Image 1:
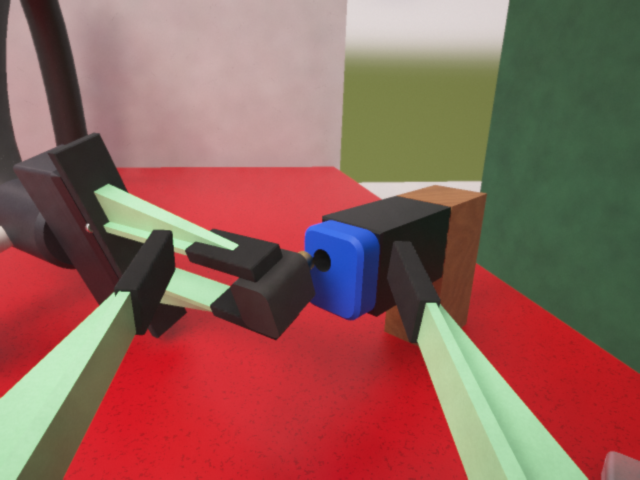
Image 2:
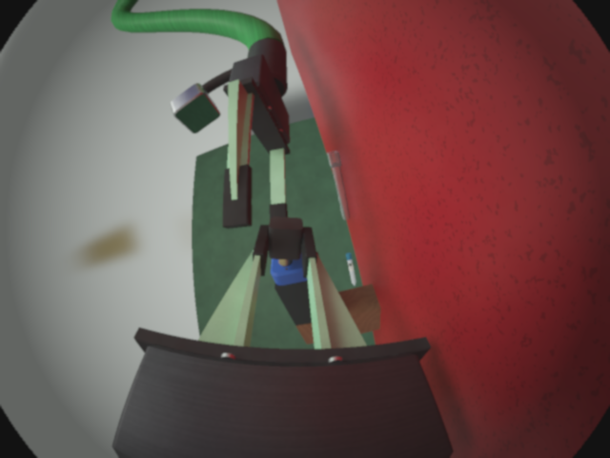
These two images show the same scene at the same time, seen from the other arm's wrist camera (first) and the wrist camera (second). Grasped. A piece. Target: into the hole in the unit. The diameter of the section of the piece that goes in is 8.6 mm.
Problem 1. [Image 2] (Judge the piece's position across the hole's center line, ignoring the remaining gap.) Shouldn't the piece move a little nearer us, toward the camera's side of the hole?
No
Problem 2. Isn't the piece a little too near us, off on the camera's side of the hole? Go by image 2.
Yes
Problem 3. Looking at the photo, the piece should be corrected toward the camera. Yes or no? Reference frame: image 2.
No
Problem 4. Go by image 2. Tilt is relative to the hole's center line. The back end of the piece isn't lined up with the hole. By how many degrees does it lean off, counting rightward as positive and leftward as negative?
+20°
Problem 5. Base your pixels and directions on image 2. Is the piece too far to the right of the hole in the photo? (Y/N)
N
